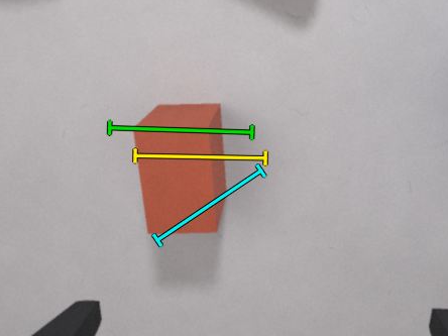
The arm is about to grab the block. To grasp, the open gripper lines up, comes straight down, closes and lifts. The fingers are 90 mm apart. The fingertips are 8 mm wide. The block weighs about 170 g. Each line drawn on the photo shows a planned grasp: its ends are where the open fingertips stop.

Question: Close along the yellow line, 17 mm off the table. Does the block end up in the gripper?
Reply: Yes
